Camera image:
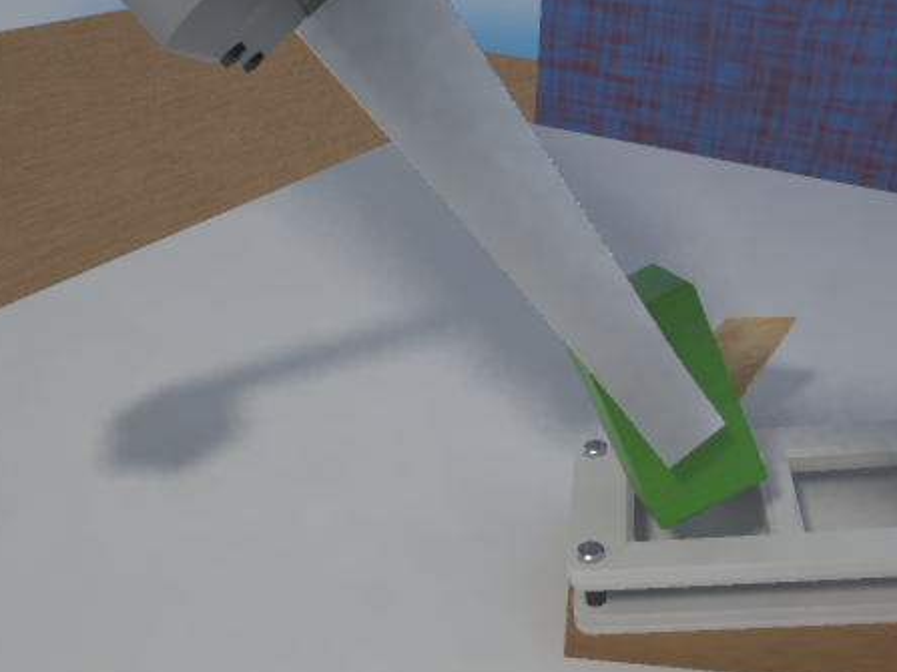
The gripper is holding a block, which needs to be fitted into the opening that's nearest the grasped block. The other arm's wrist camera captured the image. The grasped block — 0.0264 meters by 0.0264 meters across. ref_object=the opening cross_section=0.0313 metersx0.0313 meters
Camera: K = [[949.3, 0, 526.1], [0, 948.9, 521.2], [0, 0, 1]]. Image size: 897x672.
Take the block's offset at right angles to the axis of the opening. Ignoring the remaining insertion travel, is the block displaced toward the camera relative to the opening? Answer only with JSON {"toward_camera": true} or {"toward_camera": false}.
{"toward_camera": true}

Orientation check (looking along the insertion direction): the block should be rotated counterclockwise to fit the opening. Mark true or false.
False

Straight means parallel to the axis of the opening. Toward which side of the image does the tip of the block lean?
Right

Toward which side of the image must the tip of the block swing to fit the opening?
Left

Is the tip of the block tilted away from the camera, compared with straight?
No

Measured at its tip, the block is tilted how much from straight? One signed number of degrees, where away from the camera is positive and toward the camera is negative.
-5°
